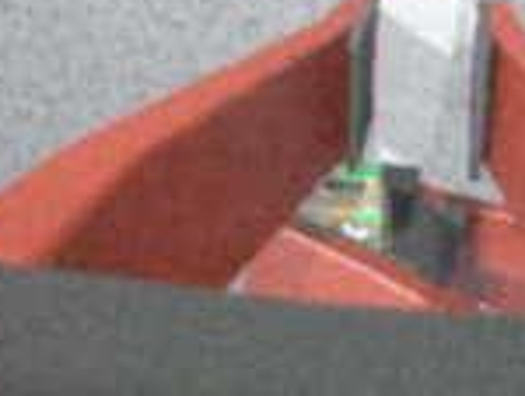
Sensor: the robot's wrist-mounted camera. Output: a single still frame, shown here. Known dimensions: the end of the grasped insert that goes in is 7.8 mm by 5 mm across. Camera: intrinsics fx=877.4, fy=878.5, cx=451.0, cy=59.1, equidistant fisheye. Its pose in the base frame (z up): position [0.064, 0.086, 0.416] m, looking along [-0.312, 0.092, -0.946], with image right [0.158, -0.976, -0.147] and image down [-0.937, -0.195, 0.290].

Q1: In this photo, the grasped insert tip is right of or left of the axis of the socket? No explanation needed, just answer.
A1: right

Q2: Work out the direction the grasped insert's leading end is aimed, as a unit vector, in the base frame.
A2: [-1.00, -0.02, -0.09]

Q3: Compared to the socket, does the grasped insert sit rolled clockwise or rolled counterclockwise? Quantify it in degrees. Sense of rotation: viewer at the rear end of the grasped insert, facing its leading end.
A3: Hard to tell from this view: probably between 18° clockwise and 25° counterclockwise. I'd look again from closer, or from another side.

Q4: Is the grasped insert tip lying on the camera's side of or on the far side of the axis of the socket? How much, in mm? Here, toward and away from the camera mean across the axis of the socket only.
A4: camera's side, 1 mm

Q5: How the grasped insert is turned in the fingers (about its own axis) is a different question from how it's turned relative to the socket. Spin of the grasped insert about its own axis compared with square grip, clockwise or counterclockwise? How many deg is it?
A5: Can't tell exactly from this view: somewhere between 13° clockwise and 30° counterclockwise. A closer look or another angle would help.

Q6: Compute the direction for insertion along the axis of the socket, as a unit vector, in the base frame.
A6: [-0.99, -0.13, 0.04]

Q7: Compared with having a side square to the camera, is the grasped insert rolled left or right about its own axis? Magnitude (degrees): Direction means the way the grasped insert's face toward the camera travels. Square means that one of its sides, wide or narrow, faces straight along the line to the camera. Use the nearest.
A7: Unclear from this view: probably between 36° left and 7° right. A closer look or another angle would help.

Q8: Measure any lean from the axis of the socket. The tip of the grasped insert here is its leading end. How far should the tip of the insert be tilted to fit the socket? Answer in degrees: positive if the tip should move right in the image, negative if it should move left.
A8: +5°

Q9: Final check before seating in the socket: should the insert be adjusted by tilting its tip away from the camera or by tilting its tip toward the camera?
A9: It should be adjusted by tilting its tip 9° toward the camera.

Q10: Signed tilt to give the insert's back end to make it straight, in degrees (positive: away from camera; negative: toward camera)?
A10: +9°

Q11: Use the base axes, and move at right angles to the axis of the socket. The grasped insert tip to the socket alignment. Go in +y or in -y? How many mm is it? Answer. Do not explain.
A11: +y, 11 mm

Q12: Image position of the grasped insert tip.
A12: [399, 184]

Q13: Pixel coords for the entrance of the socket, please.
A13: [345, 185]

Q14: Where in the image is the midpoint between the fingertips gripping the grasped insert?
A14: [425, 54]

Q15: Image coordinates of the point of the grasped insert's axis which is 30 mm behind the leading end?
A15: [415, 47]

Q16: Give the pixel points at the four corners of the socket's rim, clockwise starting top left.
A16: [327, 178], [367, 180], [364, 191], [323, 189]

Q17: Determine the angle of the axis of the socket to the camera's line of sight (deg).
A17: 67°

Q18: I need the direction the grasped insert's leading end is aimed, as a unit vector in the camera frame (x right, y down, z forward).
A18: [-0.13, 0.91, 0.40]

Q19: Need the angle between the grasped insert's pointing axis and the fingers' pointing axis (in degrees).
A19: 83°

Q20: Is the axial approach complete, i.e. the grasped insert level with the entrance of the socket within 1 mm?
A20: yes

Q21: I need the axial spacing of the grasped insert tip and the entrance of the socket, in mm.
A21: 1 mm

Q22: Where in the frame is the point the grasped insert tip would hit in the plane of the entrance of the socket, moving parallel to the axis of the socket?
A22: [399, 187]

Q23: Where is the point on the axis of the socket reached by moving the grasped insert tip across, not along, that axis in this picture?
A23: [345, 181]
